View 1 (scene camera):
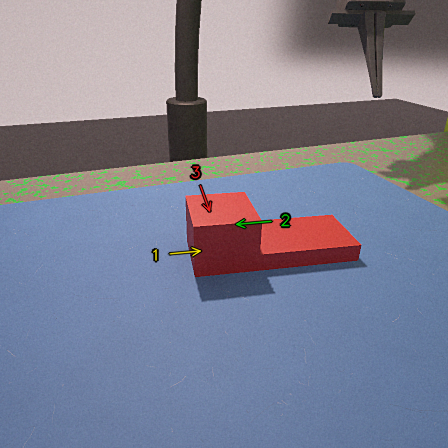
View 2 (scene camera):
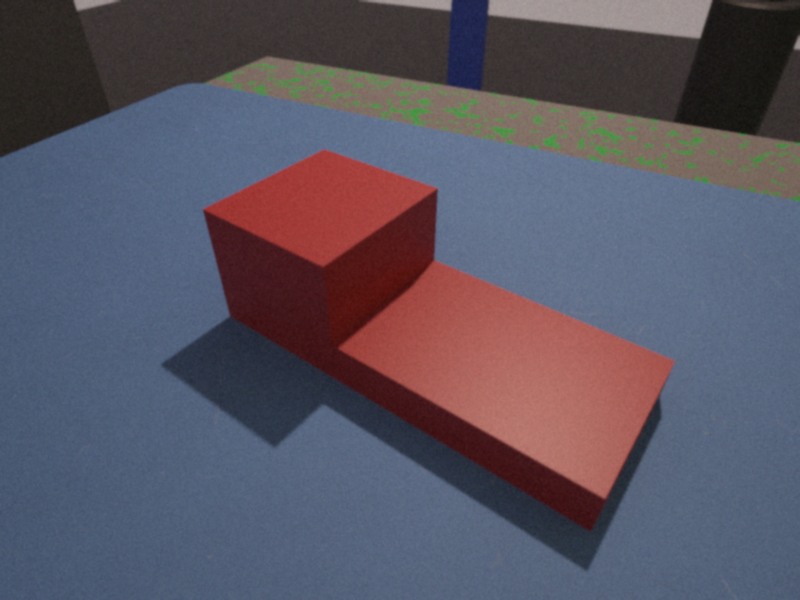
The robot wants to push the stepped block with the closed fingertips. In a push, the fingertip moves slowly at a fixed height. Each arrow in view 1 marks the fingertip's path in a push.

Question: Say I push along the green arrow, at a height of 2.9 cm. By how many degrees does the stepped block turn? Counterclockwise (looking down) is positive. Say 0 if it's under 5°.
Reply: 0
